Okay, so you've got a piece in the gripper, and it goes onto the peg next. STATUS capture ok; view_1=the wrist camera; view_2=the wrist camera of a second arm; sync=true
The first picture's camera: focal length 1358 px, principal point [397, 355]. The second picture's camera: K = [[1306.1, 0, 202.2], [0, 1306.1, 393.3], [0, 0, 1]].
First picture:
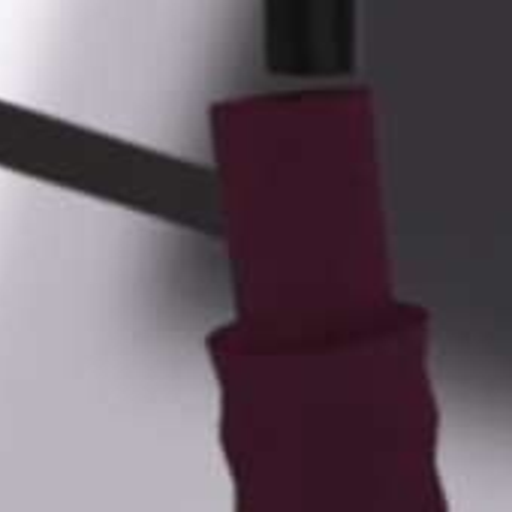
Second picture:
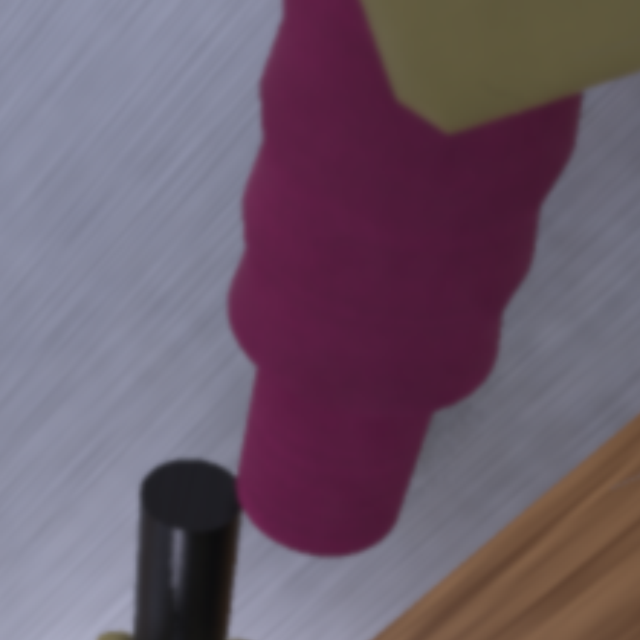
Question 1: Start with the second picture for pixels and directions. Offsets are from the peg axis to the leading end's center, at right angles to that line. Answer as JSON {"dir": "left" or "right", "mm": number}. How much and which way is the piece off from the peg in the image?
{"dir": "right", "mm": 11.1}
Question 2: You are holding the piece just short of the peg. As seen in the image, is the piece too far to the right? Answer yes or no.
Yes
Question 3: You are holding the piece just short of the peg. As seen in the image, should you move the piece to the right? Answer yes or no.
No
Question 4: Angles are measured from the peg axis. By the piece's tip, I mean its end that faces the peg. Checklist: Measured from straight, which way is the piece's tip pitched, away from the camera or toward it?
The tip is pitched 7° away from the camera.
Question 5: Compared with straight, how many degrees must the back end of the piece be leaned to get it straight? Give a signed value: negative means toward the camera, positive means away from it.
+7°
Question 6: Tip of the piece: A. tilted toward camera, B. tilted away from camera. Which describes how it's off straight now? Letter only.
B
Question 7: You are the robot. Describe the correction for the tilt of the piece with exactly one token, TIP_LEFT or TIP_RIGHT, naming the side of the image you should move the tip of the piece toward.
TIP_RIGHT
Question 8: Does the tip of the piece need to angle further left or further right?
Further right
